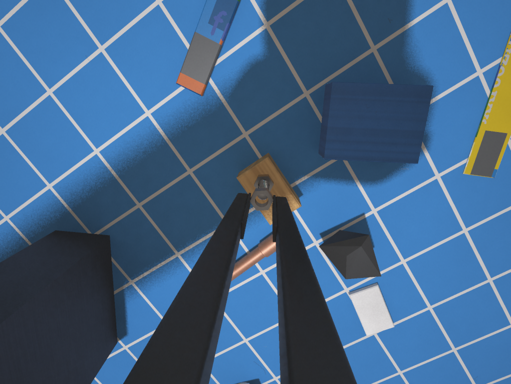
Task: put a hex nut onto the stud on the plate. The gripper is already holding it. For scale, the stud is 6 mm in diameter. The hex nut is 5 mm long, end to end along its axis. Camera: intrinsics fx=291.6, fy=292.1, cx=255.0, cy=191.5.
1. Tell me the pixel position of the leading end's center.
(261, 197)
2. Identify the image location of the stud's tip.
(263, 194)
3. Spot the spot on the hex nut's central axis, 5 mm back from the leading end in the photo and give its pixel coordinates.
(261, 200)
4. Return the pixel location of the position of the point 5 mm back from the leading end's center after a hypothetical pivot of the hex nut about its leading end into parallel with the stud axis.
(261, 200)
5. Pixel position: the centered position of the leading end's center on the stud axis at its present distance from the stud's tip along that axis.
(262, 196)
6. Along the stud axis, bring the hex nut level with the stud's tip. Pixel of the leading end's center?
(262, 195)
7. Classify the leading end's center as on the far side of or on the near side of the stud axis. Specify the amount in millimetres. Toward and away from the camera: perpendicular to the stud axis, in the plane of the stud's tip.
far side, 0.6 mm
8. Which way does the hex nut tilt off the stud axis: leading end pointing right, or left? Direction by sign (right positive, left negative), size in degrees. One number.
0.0
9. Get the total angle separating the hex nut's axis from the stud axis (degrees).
0.0°
